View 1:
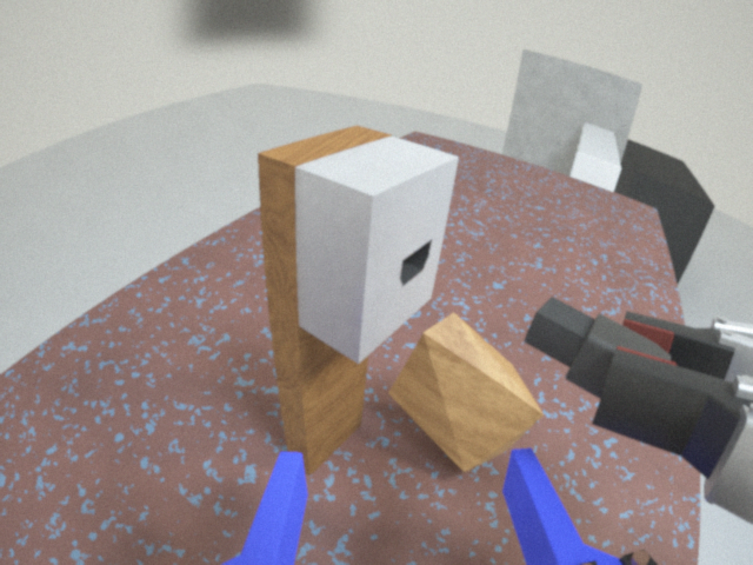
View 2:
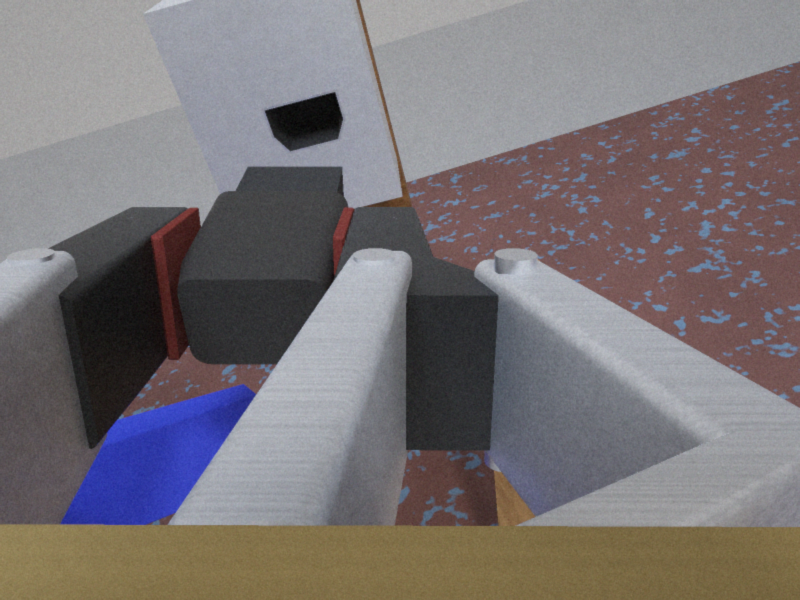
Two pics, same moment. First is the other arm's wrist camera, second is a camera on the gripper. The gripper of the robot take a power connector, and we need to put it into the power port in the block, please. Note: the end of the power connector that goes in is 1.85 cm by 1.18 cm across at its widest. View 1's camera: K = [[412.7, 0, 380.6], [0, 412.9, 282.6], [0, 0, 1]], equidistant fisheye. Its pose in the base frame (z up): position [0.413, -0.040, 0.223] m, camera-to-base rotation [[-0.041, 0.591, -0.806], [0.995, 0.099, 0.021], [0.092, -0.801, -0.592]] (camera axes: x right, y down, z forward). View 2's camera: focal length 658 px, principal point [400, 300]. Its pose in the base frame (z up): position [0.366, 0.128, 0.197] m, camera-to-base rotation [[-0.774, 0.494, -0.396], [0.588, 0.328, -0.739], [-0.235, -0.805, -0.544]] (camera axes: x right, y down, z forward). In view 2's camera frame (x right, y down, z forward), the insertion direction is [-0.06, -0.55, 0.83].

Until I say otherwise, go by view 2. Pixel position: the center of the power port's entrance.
[307, 123]

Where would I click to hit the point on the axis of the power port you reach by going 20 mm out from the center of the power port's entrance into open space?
[301, 151]

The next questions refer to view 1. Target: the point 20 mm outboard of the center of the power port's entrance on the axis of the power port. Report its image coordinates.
[466, 288]

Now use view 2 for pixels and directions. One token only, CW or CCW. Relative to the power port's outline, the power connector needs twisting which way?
CCW

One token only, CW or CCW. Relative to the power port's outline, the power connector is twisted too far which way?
CW

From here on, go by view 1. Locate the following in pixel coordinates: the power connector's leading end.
[537, 319]

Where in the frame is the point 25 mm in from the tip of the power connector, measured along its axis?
[606, 357]

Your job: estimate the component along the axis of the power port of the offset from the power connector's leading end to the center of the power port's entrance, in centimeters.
4.50 cm

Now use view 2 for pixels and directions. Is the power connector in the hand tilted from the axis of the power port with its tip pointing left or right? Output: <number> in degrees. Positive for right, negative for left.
+3

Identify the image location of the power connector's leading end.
[297, 193]

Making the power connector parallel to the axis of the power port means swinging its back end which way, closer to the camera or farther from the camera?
Closer

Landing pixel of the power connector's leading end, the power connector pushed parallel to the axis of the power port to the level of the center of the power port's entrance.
[310, 121]

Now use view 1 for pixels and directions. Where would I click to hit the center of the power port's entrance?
[415, 263]

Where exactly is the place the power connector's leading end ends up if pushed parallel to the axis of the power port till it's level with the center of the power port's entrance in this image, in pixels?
[417, 262]

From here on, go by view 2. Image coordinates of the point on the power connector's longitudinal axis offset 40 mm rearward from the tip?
[261, 307]
